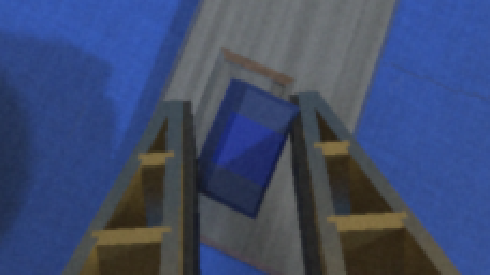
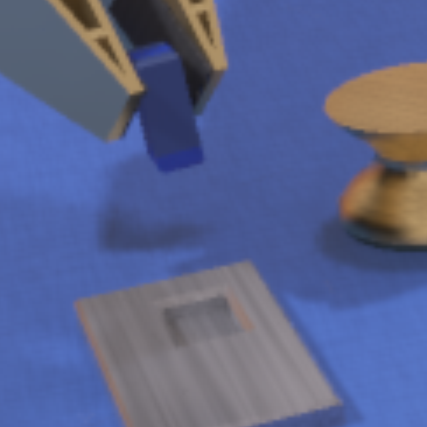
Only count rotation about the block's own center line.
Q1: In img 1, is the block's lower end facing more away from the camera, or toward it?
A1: away
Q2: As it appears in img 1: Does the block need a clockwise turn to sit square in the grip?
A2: no
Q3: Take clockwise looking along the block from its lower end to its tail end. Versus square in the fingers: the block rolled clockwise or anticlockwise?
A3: anticlockwise
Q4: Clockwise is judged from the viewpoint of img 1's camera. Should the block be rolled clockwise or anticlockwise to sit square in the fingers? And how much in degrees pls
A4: anticlockwise, 28°
